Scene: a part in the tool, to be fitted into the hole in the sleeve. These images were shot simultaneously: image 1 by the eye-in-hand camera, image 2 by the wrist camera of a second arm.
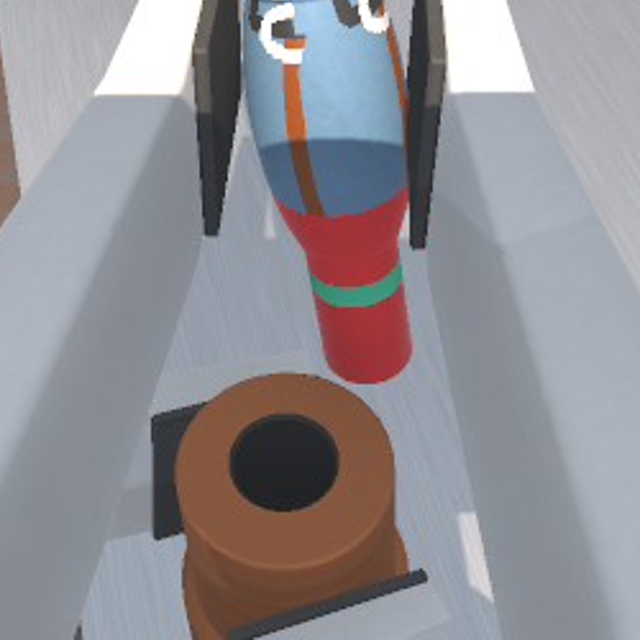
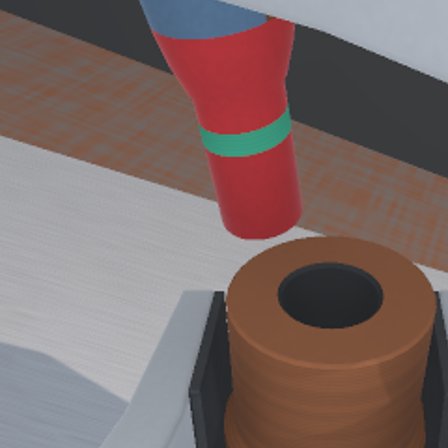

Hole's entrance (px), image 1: (283, 460)
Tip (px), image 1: (368, 352)
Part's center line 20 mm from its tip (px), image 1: (345, 208)
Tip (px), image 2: (263, 215)
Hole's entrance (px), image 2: (330, 294)
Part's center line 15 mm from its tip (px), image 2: (240, 98)
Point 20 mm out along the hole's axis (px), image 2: (338, 116)
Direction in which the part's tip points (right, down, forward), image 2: [0.16, 0.66, 0.74]
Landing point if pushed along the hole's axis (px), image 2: (263, 221)
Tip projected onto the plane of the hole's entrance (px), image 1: (368, 357)

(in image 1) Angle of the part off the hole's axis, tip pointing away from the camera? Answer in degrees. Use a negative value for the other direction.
-6.0

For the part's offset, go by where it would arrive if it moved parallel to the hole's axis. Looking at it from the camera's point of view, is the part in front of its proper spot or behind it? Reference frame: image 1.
behind

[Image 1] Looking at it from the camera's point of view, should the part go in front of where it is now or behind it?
front

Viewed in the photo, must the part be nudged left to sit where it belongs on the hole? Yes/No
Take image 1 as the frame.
Yes

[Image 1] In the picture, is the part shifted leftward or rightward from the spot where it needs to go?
It's shifted rightward.

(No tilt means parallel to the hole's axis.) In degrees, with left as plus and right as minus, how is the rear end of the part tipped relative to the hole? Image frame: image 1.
+5.4°

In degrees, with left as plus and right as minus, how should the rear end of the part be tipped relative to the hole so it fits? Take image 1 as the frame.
-5.4°

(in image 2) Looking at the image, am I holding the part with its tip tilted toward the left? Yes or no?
No

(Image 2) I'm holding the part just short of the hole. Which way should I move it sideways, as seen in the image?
Right.

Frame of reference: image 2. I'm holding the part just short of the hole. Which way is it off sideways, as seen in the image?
Left.
